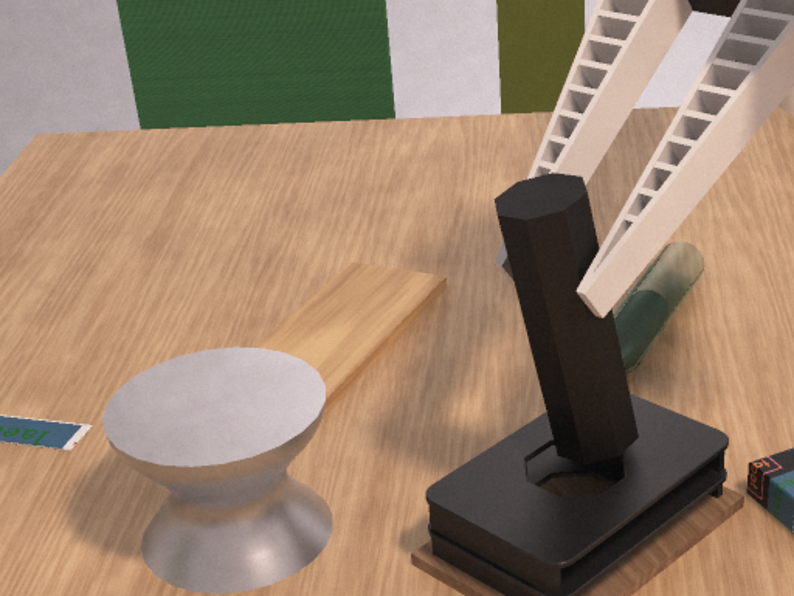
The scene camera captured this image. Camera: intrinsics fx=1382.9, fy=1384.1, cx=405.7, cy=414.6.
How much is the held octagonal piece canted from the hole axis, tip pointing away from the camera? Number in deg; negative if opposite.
2
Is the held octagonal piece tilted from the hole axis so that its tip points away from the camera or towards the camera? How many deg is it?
Away, 2°
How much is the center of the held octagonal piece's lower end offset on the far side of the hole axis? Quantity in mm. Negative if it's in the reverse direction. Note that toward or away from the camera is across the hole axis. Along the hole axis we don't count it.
11.7
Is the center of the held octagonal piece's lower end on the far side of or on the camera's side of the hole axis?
Far side
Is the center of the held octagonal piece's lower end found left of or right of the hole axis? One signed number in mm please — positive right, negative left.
7.2
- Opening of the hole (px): (575, 466)
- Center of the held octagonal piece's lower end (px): (595, 437)
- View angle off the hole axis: 55°
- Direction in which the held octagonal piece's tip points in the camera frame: [0.26, 0.81, 0.53]
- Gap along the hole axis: 4.1 mm
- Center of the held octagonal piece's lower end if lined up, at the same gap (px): (574, 456)
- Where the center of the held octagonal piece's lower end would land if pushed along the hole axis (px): (595, 447)
